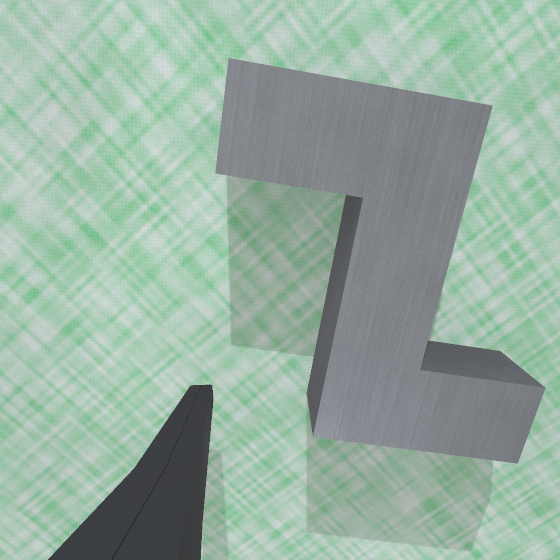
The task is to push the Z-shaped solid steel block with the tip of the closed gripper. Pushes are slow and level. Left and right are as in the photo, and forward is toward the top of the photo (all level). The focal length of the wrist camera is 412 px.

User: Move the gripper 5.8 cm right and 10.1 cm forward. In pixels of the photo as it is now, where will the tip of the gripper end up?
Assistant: [414, 30]

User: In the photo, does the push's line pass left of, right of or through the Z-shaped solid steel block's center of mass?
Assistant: Left of it

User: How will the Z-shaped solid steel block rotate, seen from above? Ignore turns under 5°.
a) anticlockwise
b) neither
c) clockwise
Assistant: c

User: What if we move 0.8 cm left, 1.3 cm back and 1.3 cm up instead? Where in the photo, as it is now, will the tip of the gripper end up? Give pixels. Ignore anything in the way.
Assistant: [168, 454]

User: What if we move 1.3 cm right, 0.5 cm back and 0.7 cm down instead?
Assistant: [245, 392]

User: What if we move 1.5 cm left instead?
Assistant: [156, 391]
